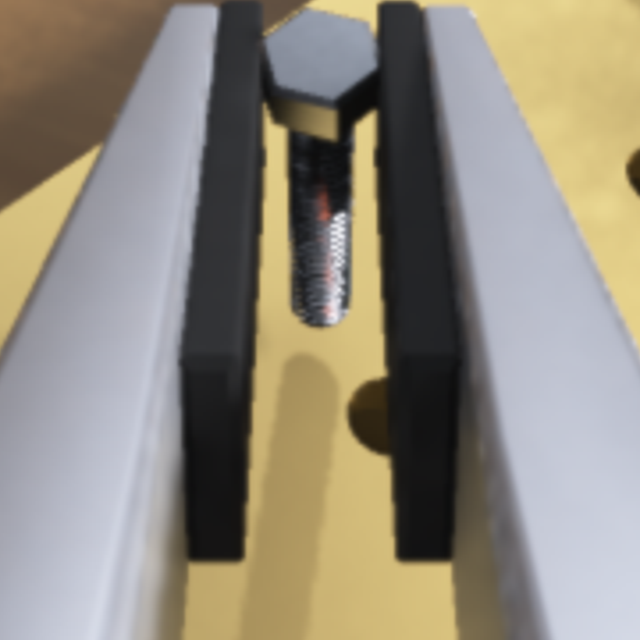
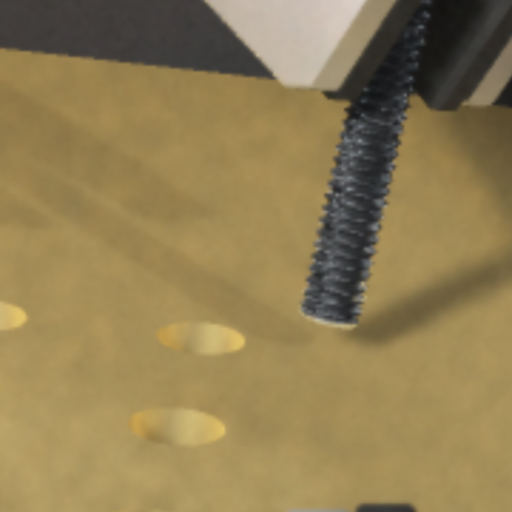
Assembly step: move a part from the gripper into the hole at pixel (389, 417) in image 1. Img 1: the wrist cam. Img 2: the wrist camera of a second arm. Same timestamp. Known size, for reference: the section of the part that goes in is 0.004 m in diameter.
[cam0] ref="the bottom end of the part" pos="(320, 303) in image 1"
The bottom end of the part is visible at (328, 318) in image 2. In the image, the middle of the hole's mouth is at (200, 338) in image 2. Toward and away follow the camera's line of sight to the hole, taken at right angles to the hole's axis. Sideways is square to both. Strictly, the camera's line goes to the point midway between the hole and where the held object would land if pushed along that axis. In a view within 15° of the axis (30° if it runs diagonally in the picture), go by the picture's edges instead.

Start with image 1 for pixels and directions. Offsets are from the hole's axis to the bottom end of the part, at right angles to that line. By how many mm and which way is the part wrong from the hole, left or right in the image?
6.9 mm left
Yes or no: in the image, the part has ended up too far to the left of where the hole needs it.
Yes
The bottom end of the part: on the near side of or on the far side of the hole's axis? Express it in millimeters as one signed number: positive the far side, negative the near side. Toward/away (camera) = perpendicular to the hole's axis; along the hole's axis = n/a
4.1
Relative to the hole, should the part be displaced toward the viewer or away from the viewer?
Toward the viewer
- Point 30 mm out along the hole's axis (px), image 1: (512, 157)
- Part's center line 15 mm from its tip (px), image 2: (382, 85)
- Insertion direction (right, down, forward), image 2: [-0.13, 0.89, 0.44]
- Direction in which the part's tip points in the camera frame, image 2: [-0.25, 0.92, 0.31]
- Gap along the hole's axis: 2.6 mm
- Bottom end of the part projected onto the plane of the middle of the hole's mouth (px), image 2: (325, 356)
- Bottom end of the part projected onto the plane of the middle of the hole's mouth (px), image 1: (313, 322)
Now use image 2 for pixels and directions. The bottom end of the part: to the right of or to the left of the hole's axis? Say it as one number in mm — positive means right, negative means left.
7.9
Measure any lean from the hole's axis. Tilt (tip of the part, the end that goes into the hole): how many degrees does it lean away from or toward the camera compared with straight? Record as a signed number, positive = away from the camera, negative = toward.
-7°
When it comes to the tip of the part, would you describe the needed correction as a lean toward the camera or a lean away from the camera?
Away
